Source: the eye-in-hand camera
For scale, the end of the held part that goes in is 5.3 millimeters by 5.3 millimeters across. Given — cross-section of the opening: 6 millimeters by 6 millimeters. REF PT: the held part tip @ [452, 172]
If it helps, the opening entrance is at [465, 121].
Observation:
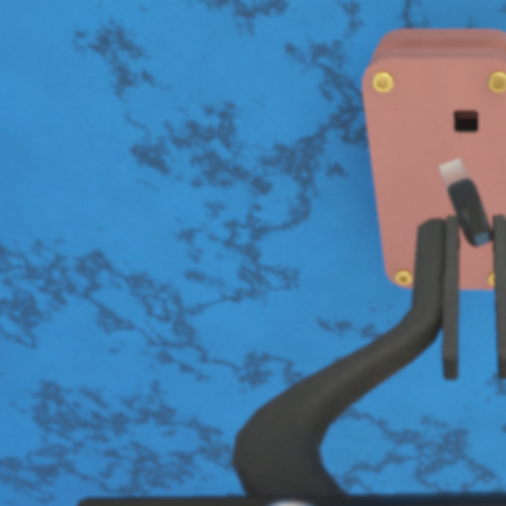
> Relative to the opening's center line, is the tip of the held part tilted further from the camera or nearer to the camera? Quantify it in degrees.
18° further
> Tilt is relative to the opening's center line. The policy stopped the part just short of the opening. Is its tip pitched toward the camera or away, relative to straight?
Its tip is pitched away from the camera.
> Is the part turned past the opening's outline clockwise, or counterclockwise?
counterclockwise
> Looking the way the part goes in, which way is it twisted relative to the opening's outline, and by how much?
Counterclockwise, 17°
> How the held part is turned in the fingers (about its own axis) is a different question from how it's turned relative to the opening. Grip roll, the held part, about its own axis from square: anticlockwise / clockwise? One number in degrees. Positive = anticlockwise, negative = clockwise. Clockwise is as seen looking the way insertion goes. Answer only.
+18
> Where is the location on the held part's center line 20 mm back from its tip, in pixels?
[466, 202]
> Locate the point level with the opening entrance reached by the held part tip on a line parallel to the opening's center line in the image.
[459, 115]
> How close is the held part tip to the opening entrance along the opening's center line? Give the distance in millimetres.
27 mm
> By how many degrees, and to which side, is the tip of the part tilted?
9° to the left
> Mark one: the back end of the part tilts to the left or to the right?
right
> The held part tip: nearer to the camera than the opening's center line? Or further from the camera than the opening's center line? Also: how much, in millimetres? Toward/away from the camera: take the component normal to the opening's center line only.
2 mm nearer
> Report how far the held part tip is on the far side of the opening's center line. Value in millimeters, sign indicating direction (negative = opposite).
-2
